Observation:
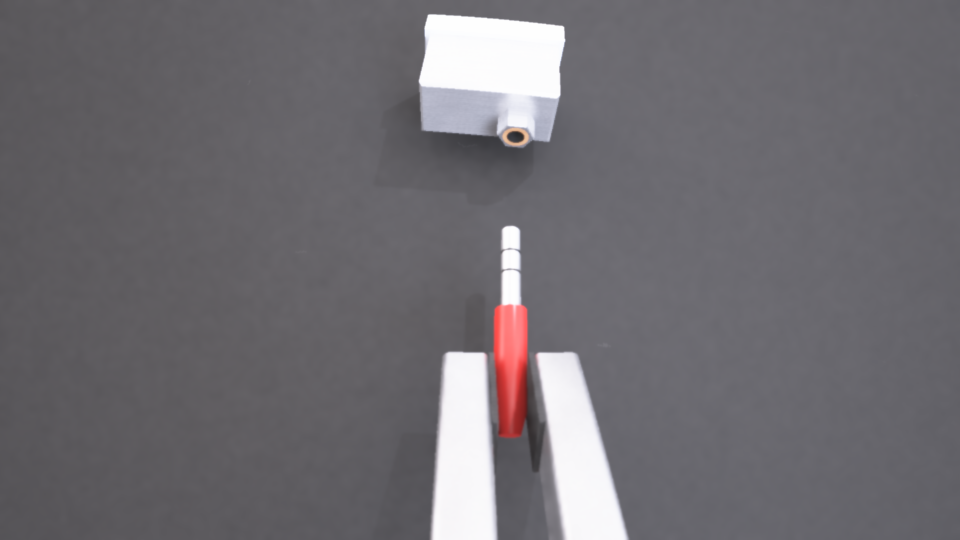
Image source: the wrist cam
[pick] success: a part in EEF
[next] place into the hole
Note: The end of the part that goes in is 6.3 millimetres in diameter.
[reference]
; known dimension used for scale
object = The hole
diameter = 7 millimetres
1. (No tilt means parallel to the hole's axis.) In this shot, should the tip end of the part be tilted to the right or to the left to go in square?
It should be tilted to the right.
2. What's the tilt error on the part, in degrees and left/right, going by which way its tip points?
2.7° left
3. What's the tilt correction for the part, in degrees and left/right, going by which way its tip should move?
2.7° right
